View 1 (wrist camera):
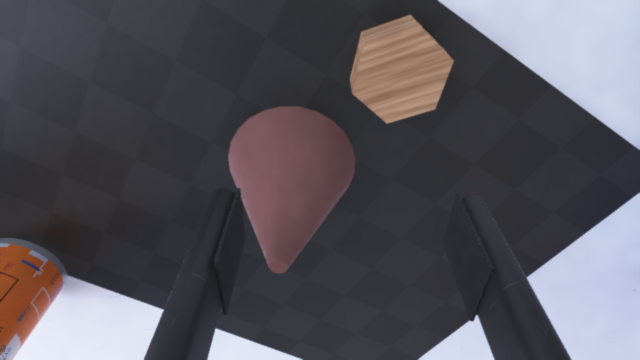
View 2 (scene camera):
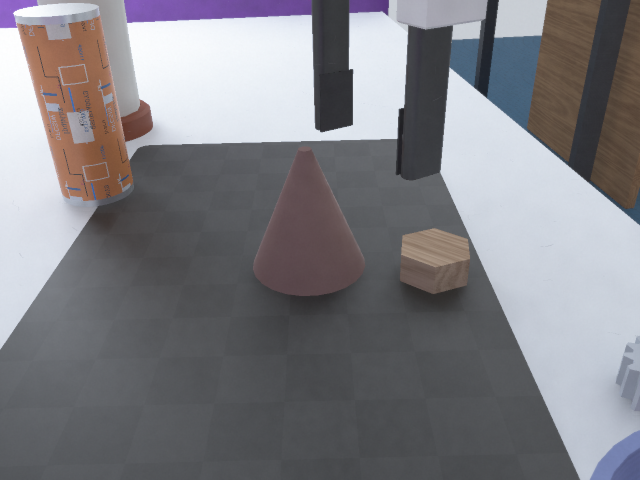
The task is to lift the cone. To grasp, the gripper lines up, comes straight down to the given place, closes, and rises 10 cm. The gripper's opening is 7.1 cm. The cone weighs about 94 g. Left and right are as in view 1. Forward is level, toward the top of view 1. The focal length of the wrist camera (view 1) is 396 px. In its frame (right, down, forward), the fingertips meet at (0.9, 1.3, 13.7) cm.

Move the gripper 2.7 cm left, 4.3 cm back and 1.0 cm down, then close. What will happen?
It slips out as the fingers close.
